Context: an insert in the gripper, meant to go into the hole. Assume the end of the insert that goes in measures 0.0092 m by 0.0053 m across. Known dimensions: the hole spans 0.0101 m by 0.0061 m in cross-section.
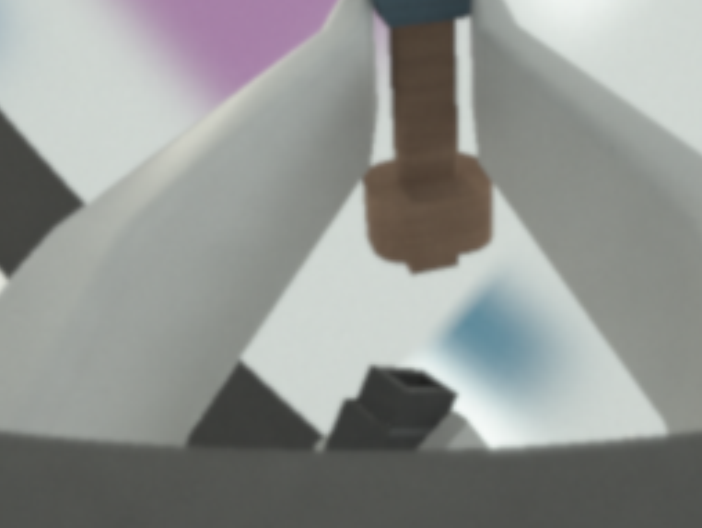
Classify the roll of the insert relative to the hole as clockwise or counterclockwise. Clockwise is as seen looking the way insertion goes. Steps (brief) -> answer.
Across its tip, its midline runs from [407, 268] to [453, 259]
Matched to the hole, that would run from [412, 272] to [448, 254]
So it's rolled about 24° clockwise
So: Clockwise
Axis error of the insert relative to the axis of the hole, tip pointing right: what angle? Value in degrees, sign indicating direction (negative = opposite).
19
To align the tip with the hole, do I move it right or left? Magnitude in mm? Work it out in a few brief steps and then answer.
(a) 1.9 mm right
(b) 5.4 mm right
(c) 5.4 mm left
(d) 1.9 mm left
Tip at [430, 263], hole at [414, 379]
Gap along the axis ≈ 21.8 mm
Pushed straight in, it lands at [387, 369]
Its miss has a component of 29.0 px left
Scale that way ≈ 5.39 px/mm
Offset = 29.0 / 5.39 = 5.4 mm
So: b
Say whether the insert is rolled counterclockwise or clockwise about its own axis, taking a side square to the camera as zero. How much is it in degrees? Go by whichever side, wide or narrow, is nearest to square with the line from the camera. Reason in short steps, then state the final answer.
Across its tip, its midline runs from [407, 268] to [453, 259]
Square to the camera, that would run from [406, 264] to [454, 262]
So it's rolled about 16° counterclockwise
So: 16° counterclockwise
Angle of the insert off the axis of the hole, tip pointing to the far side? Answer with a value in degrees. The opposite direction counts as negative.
26
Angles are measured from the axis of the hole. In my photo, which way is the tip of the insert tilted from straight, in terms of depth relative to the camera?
Away from the camera
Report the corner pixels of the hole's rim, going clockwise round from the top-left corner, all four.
[385, 371], [422, 373], [443, 387], [407, 386]
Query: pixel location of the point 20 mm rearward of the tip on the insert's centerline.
[426, 167]
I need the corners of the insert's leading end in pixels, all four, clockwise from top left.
[403, 261], [449, 252], [457, 266], [411, 275]
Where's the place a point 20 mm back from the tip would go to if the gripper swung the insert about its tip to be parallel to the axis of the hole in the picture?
[470, 162]
